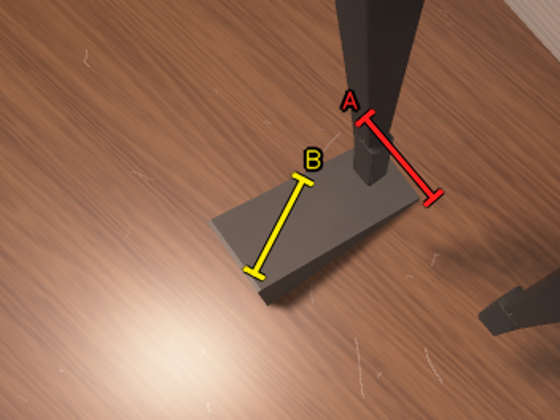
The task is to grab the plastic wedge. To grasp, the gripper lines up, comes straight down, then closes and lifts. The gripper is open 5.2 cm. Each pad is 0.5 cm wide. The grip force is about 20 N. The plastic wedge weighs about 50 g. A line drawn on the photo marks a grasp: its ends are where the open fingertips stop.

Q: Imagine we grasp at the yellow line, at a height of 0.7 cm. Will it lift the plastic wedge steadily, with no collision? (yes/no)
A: no
